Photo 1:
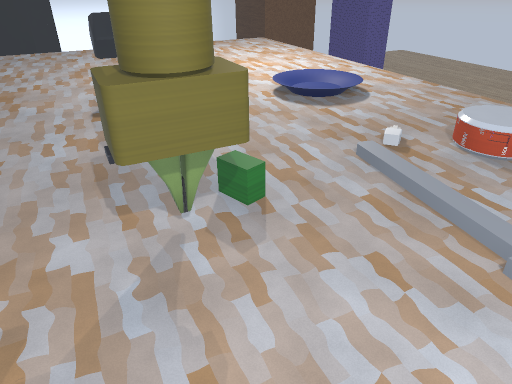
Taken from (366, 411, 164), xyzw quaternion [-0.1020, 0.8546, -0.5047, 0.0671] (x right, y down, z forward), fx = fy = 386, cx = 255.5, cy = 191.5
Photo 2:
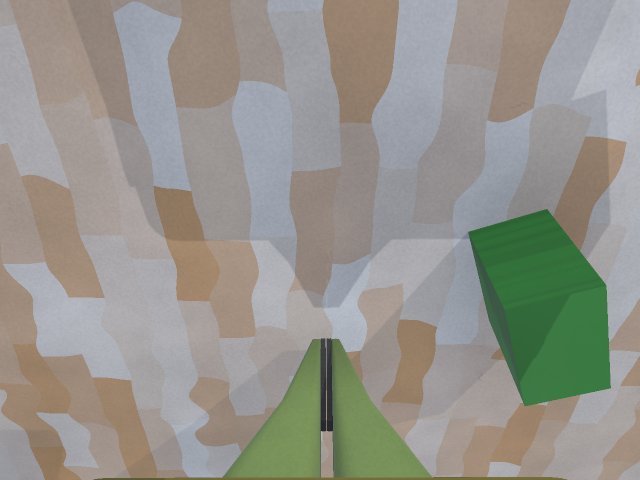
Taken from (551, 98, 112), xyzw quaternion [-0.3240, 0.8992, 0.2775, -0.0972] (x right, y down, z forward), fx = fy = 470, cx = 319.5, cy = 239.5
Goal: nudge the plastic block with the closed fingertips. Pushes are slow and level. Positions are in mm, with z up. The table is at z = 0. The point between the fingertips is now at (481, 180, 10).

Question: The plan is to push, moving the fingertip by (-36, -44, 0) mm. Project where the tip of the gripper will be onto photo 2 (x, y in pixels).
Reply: (514, 317)

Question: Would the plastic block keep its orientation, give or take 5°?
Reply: No

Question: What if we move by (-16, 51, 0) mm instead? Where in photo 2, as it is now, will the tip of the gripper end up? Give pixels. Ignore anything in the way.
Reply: (268, 438)

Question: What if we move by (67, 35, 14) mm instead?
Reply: (49, 341)

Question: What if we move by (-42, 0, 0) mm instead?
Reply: (421, 399)
